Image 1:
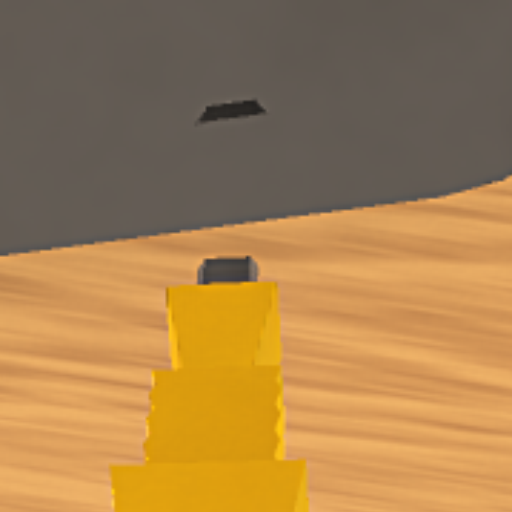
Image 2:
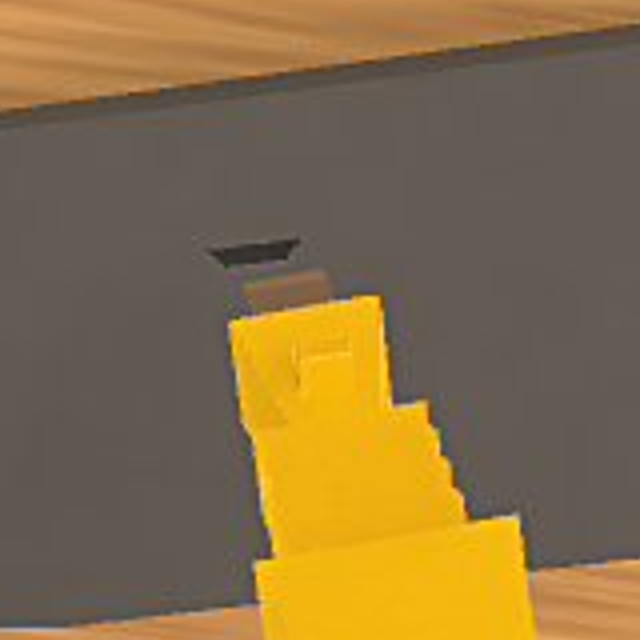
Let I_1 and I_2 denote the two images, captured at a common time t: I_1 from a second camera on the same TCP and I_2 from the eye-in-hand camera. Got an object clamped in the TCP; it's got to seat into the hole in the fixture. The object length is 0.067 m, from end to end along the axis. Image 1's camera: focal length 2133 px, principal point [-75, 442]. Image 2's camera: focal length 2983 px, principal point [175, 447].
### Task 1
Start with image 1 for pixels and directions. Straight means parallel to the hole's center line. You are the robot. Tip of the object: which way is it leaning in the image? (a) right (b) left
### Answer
a
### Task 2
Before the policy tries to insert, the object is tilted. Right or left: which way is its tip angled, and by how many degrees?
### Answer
Right, 8 degrees
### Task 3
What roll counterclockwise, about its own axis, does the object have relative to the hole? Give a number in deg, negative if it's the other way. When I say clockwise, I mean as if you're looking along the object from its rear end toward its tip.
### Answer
-1
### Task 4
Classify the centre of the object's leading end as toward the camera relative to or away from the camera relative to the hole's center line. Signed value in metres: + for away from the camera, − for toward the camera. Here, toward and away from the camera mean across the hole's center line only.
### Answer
0.0055
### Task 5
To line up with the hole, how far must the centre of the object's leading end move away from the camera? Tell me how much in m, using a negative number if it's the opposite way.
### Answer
-0.0055
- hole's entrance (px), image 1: [232, 111]
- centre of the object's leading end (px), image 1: [227, 261]
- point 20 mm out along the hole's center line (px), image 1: [261, 221]
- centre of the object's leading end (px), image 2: [283, 281]
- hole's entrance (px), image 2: [254, 255]
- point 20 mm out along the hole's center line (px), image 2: [257, 426]
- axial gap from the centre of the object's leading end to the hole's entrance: 0.0145 m
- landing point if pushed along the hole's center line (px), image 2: [279, 165]
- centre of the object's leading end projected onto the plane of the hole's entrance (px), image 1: [209, 180]
